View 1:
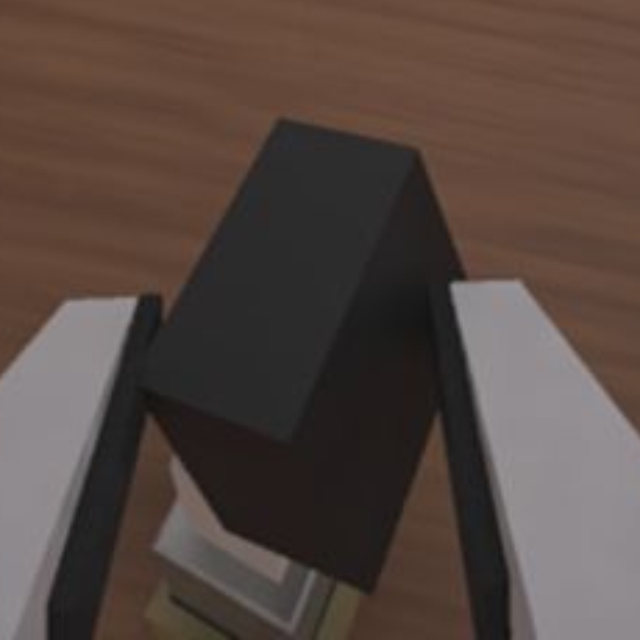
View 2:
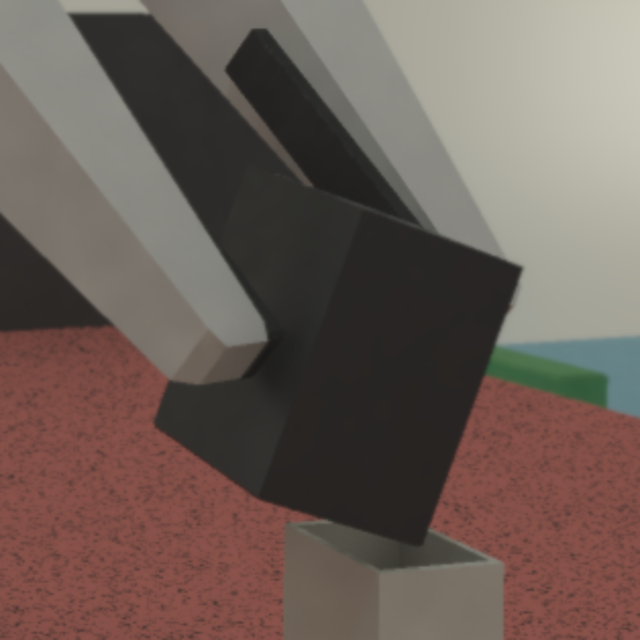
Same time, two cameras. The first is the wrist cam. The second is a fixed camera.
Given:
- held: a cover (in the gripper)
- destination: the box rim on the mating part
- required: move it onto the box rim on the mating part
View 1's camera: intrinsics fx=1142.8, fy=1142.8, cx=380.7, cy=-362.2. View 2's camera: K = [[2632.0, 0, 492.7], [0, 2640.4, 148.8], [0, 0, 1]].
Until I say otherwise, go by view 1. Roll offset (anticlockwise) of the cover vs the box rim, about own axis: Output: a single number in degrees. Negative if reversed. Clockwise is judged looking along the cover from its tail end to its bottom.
+1

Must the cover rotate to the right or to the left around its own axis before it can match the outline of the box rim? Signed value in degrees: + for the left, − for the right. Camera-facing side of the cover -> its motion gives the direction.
+1

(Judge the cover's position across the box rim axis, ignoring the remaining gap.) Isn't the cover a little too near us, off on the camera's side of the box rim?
Yes

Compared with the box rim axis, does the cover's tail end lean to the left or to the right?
Left

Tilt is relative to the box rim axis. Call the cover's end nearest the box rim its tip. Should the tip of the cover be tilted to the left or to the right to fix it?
The tip should be tilted to the left.

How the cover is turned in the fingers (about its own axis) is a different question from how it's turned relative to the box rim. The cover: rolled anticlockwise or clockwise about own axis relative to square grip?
Clockwise

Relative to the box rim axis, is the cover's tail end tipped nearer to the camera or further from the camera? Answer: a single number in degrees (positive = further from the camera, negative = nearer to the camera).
+13

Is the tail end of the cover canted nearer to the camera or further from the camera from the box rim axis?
Further
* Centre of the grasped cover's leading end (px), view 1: (358, 412)
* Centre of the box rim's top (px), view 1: (274, 377)
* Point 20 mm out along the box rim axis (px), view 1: (266, 306)
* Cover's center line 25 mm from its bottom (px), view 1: (287, 268)
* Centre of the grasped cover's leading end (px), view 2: (281, 485)
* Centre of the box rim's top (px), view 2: (390, 542)
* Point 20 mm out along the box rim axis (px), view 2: (393, 330)
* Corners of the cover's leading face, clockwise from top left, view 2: (151, 425), (303, 471), (421, 548), (256, 500)
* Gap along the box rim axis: 6 mm
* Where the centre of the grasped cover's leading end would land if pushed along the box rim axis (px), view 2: (281, 549)
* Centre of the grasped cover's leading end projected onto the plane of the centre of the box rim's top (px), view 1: (358, 431)
